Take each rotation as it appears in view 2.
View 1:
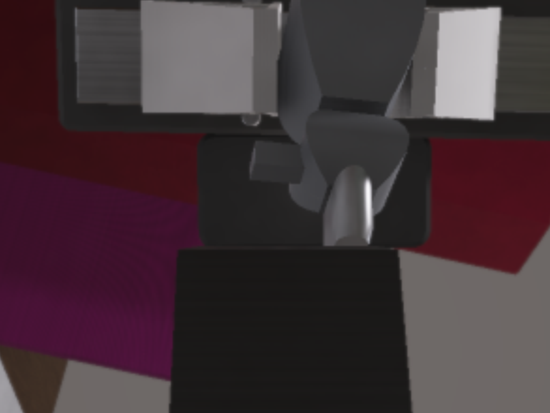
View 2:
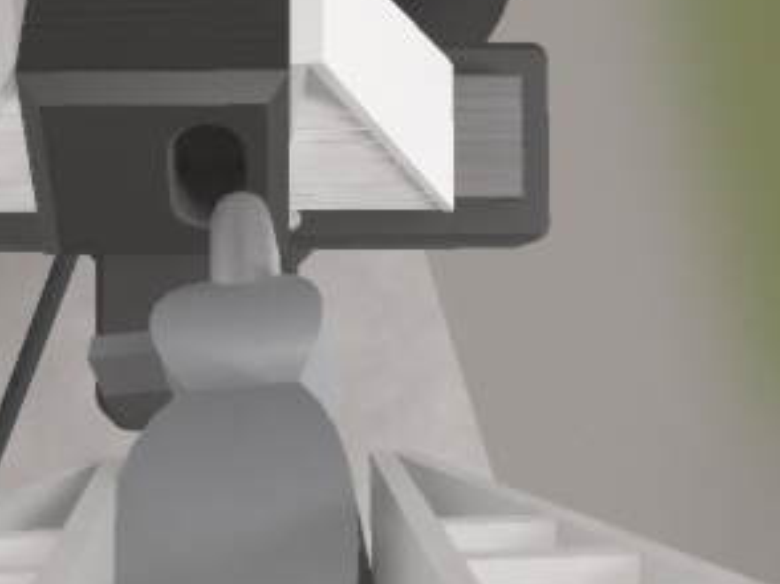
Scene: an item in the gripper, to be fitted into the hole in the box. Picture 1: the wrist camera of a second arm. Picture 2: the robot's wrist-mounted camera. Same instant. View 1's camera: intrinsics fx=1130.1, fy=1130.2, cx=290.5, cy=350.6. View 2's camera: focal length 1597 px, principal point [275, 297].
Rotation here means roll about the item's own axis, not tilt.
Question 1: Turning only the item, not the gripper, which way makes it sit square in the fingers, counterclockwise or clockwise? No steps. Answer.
clockwise
